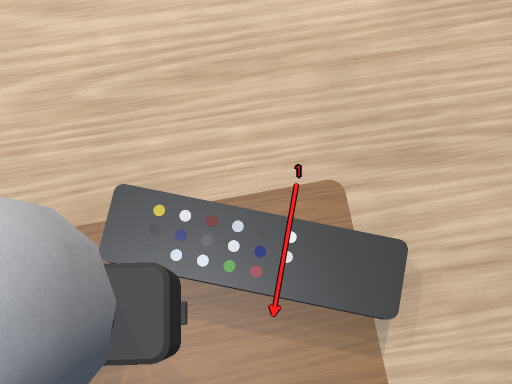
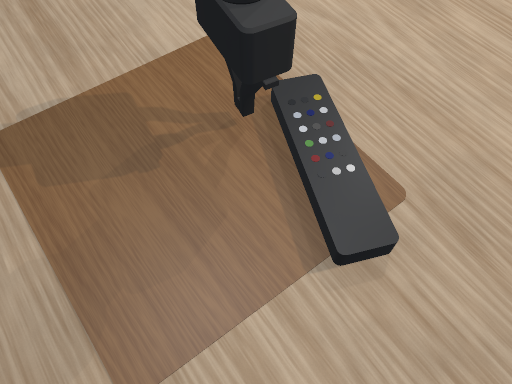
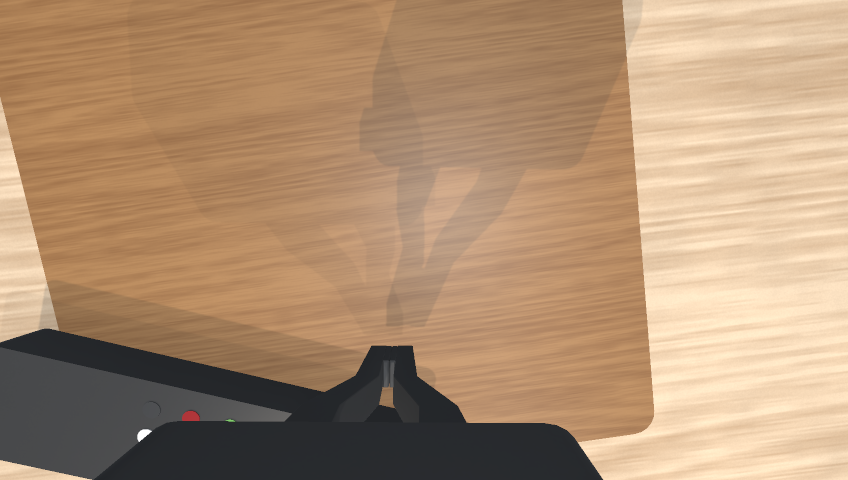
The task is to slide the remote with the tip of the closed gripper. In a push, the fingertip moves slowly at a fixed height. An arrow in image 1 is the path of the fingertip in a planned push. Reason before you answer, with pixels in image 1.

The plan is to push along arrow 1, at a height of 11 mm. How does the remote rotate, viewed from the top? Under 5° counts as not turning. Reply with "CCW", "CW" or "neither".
Center of mass: [253, 251]
Path: [296, 184] to [273, 314]
Looking along the push, its line passes 18 mm left of the center of mass.
Pushing on the left turns it clockwise.
Answer: CW
